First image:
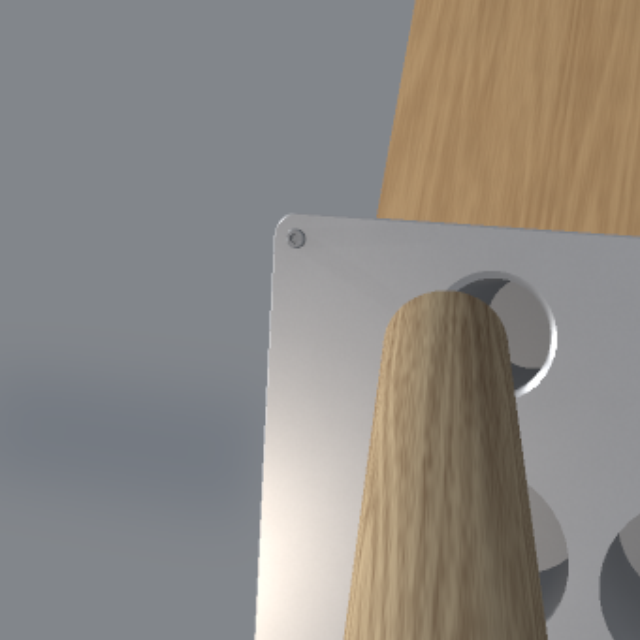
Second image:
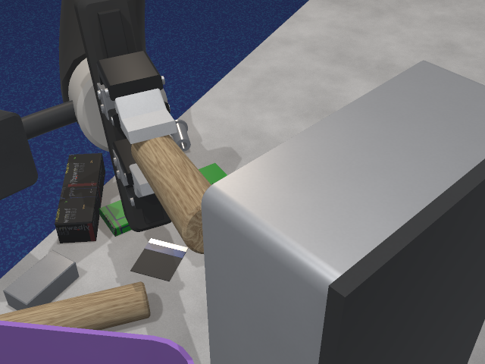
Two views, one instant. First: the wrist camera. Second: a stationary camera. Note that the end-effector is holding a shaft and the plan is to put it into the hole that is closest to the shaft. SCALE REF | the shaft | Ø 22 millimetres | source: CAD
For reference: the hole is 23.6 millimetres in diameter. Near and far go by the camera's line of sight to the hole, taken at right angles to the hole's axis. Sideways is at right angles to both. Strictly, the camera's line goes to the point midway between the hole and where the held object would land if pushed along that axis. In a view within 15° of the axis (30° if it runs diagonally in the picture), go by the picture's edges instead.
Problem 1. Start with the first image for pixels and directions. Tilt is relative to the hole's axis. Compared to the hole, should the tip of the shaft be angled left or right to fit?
Right.
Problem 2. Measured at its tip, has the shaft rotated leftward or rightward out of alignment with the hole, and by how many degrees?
Leftward, 14°
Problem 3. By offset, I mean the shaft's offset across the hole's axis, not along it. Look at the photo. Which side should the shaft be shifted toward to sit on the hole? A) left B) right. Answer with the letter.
B
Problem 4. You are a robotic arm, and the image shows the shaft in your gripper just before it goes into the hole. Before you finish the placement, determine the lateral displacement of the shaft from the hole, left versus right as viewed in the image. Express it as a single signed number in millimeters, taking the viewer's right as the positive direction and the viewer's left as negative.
-3 mm
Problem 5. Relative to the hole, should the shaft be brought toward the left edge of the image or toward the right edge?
It should be brought toward the right edge.
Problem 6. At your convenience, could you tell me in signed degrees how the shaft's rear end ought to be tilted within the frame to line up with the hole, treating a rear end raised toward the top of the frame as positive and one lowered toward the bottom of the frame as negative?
+23°
